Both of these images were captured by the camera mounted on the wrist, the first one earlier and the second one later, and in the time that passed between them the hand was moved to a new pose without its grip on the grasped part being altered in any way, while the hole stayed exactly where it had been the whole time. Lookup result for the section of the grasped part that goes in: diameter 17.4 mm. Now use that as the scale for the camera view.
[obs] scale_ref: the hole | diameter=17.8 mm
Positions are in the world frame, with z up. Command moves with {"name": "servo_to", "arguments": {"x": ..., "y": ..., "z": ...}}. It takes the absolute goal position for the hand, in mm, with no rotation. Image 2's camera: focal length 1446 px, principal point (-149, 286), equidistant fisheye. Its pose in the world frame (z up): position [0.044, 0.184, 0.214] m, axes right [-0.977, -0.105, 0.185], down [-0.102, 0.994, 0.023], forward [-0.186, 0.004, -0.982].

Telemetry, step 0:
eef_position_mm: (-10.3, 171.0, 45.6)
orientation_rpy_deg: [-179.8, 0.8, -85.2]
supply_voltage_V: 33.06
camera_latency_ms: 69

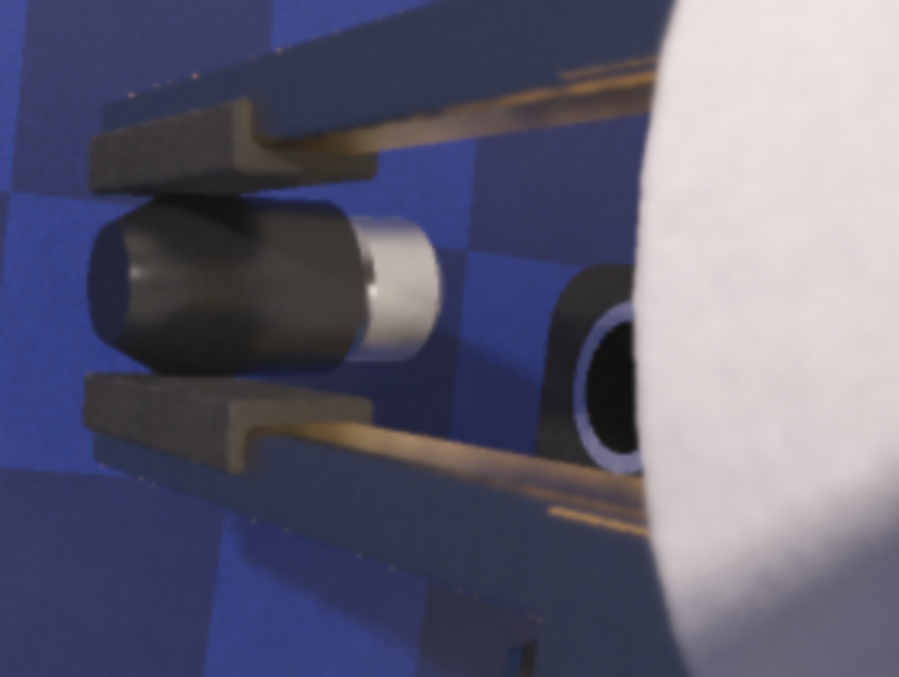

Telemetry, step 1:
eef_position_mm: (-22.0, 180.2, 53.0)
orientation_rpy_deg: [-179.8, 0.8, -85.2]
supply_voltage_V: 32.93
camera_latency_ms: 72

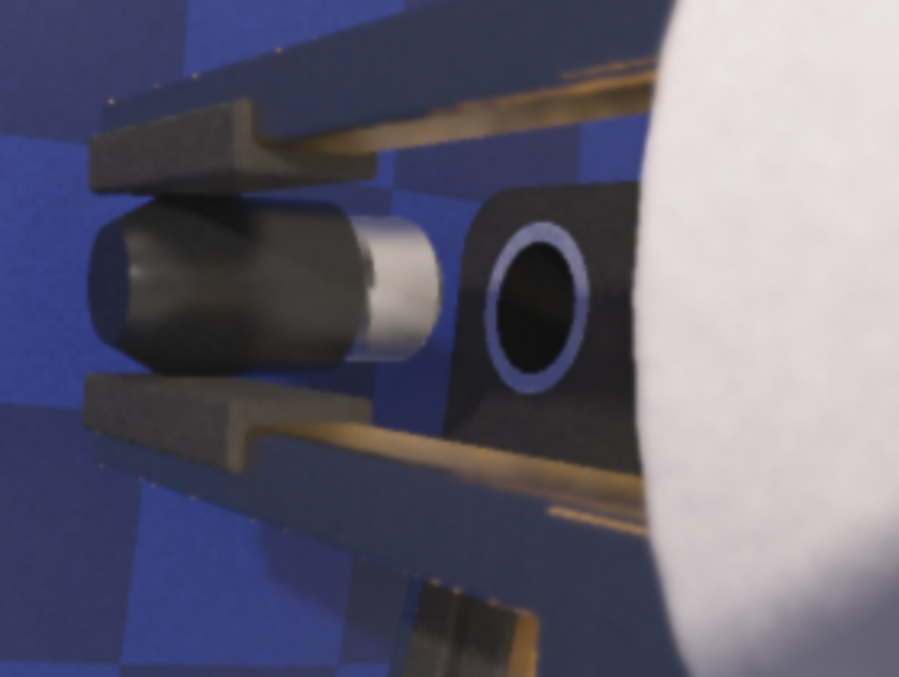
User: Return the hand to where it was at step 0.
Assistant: {"name": "servo_to", "arguments": {"x": -10.3, "y": 171.0, "z": 45.6}}
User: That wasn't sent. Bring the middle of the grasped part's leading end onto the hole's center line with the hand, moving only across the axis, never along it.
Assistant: {"name": "servo_to", "arguments": {"x": -22.0, "y": 180.3, "z": 48.5}}
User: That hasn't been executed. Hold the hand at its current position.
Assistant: {"name": "servo_to", "arguments": {"x": -22.0, "y": 180.2, "z": 53.0}}
